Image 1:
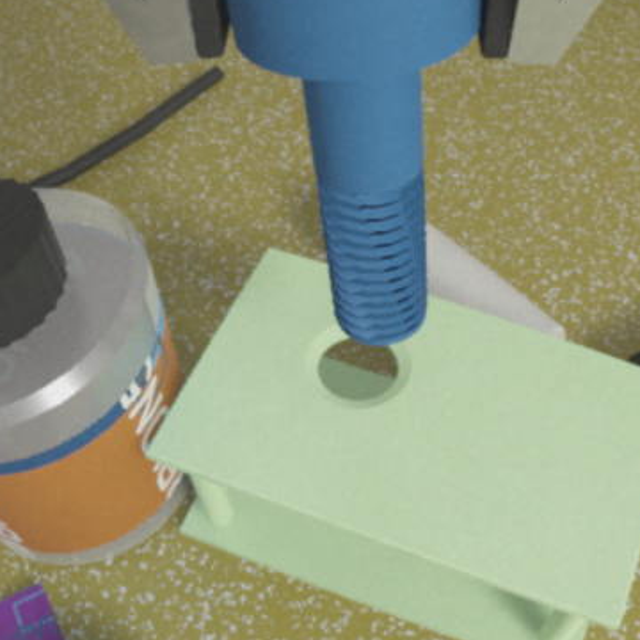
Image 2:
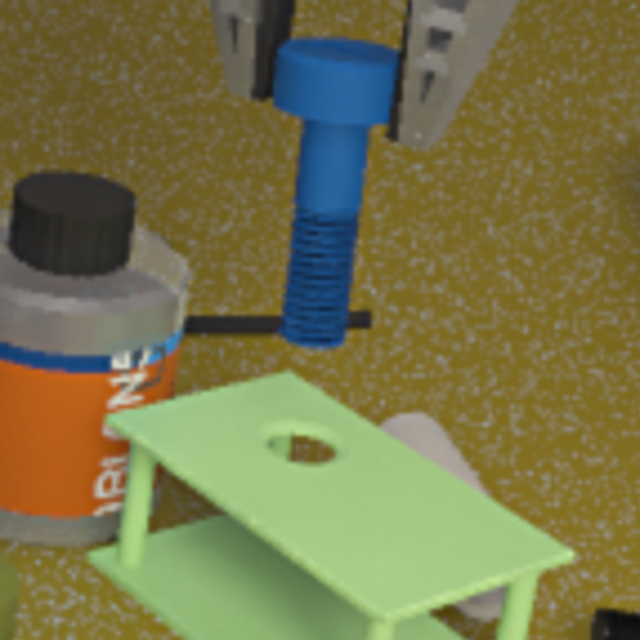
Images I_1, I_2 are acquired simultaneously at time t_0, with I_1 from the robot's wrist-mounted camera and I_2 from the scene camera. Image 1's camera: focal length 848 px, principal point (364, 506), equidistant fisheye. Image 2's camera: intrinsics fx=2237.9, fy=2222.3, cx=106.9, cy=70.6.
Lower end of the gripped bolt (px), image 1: (381, 313)
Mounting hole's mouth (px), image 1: (357, 363)
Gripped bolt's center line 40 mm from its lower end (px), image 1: (357, 33)
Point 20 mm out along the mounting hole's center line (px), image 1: (358, 281)
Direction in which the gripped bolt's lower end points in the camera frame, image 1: [0.07, 0.49, 0.87]
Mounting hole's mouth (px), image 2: (302, 442)
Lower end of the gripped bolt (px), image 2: (312, 338)
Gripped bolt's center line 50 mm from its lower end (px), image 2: (343, 61)
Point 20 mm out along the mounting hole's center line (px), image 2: (318, 344)
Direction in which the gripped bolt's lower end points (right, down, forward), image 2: [-0.09, 0.97, 0.22]
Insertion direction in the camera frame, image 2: [-0.11, 0.94, 0.31]
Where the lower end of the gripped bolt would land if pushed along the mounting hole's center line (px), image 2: (291, 468)
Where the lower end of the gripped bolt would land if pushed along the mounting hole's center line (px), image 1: (377, 418)

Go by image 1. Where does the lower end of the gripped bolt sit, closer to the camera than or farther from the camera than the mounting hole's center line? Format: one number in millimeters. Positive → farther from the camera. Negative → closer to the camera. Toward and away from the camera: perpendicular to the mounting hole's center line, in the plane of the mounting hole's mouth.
-10.1

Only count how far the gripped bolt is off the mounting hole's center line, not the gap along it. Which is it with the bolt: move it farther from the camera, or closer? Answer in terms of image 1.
Move it farther from the camera, 10.1 mm.

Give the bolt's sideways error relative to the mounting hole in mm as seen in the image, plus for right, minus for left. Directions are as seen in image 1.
+3.1 mm

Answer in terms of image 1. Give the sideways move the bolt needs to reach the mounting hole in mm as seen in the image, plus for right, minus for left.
-3.1 mm

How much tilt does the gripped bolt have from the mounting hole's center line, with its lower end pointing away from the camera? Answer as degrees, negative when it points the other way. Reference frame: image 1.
-4

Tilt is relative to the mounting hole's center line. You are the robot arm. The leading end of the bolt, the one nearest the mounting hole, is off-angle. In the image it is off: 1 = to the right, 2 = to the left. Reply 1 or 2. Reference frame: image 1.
1

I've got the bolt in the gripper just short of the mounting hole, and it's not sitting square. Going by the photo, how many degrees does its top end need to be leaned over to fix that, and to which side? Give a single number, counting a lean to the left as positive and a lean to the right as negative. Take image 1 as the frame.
-4°
